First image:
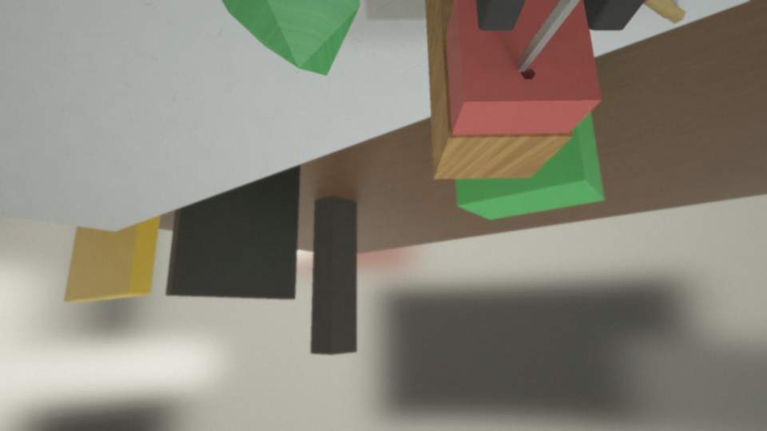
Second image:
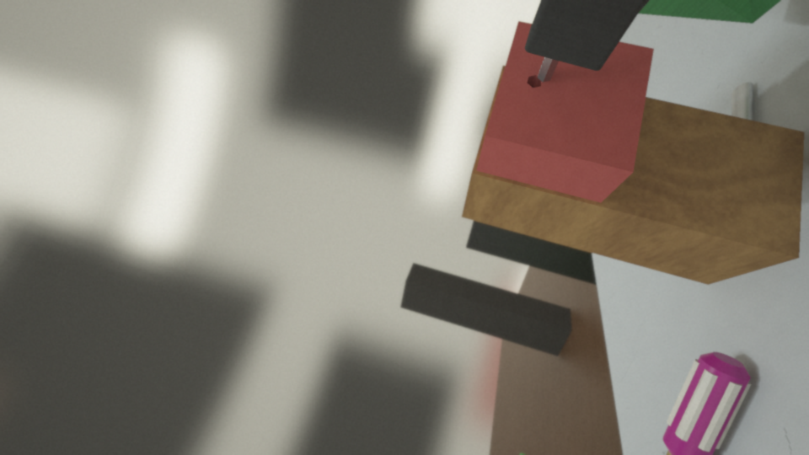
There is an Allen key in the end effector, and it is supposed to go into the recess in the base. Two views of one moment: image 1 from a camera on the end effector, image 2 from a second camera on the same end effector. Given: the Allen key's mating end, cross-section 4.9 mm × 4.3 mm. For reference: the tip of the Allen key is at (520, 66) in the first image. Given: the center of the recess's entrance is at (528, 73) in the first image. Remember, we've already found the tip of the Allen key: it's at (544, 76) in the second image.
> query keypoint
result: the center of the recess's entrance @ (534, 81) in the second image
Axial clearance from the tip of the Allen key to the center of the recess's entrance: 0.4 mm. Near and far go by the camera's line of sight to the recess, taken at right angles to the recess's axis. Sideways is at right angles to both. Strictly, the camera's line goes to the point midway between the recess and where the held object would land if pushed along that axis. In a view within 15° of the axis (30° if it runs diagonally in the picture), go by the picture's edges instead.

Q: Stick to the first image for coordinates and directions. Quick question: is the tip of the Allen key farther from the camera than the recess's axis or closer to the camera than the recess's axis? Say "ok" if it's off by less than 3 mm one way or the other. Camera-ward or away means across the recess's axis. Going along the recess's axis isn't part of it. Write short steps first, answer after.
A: The first image: leading end at (520, 66), recess at (528, 73)
The second image: leading end at (544, 76), recess at (534, 81)
Let g be the gap along the axis, d the offset away from the first image's camera, and s the offset to the right in the first image
s ≈ -3.5 mm
In the first image it looks 1.0 mm out along the axis: 0.61 g + 0.79 d + 0.01 s = 1.0
In the second image it looks 2.4 mm out along the axis: 0.62 g - 0.34 d - 0.7 s = 2.4
Solving: g = 0.4 mm, d = 1.0 mm
Answer: ok

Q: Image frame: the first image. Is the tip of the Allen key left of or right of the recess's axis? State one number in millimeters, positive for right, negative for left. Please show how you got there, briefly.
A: Leading end at (520, 66), recess at (528, 73)
Gap along the axis ≈ 0.4 mm
Pushed straight in, it lands at (520, 66)
Its miss has a component of 10.0 px left
Scale that way ≈ 2.87 px/mm
Offset = 10.0 / 2.87 = 3.5 mm
Answer: -3.5
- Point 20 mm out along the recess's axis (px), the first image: (550, 35)
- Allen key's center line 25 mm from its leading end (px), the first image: (558, 15)
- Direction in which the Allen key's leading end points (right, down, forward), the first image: [-0.12, 0.24, 0.96]
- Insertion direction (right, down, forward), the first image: [0.00, 0.25, 0.97]
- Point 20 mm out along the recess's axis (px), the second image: (551, 37)
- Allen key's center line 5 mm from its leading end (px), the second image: (548, 67)
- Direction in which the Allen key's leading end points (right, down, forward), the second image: [0.09, 0.21, 0.97]
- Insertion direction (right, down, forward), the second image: [0.05, 0.31, 0.95]
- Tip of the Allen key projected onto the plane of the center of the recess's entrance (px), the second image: (544, 77)
